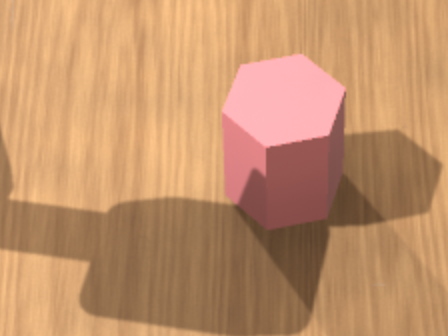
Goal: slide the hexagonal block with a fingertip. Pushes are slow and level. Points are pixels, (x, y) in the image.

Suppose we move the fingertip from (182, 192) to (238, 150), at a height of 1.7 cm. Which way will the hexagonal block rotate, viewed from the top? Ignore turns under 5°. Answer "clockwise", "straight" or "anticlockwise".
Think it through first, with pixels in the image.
In the image, it goes mostly right.
The center of mass is at (284, 142). Projected to the push's height, it's at (284, 152).
The push's line passes above the center of mass.
Pushing right, above the center of mass, turns it clockwise.
Answer: clockwise
